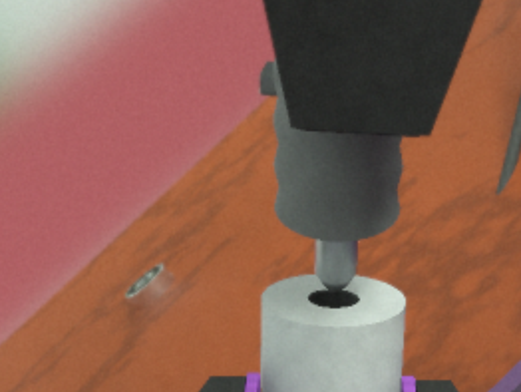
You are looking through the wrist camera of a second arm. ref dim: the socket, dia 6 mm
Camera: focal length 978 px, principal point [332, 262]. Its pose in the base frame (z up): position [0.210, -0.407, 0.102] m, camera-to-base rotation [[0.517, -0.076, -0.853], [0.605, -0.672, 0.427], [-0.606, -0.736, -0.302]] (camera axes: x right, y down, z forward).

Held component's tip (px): [335, 282]
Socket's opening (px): [333, 298]
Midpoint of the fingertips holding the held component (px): [361, 75]
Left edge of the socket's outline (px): [309, 297]
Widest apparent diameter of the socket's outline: 48 px
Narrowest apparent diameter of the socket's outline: 18 px
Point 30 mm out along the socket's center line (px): [341, 53]
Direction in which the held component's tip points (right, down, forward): [-0.02, 0.81, 0.58]
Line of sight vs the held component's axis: 53°
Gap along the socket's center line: 2.2 mm
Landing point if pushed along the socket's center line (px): [334, 298]
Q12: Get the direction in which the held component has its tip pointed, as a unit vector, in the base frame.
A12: [-0.57, -0.31, -0.76]
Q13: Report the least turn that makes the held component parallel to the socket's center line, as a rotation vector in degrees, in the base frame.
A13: [-9, -9, 10]
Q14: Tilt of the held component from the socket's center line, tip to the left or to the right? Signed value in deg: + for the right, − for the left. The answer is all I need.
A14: 0
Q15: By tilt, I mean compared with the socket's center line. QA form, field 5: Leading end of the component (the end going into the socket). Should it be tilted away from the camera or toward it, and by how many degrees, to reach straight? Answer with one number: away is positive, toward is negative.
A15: -16°
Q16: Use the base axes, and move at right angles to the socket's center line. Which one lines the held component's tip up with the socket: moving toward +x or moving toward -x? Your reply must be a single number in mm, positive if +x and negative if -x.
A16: -0.1
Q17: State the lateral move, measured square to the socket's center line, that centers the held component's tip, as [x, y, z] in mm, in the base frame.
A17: [-0.1, -0.1, 0.1]
